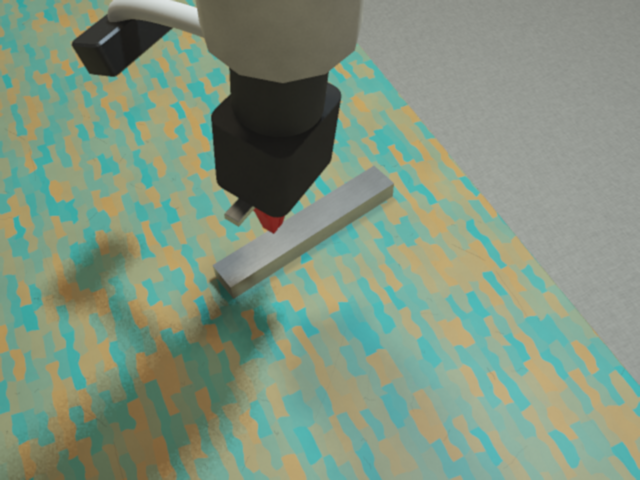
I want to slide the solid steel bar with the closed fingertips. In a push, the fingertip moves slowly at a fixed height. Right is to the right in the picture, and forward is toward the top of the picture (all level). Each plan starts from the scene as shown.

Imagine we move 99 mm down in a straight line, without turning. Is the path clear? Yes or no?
No

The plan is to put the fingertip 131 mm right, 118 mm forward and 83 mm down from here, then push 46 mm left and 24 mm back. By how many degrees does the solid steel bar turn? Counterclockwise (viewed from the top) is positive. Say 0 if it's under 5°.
0

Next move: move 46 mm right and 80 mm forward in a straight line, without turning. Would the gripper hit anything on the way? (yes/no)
no

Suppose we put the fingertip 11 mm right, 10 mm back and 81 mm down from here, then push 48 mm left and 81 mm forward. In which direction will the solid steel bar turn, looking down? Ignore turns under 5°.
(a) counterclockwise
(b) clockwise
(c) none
b

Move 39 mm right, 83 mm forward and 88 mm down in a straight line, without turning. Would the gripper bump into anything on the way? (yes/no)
yes

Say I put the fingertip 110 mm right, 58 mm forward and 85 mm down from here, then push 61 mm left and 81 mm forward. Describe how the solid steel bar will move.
It slides, and turns counterclockwise by about 30° (seen from above).

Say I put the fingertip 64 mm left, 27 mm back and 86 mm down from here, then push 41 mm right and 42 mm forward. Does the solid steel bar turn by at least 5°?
No

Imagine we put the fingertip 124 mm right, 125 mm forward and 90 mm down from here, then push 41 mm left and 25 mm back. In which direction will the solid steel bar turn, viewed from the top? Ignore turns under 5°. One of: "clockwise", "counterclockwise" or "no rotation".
no rotation
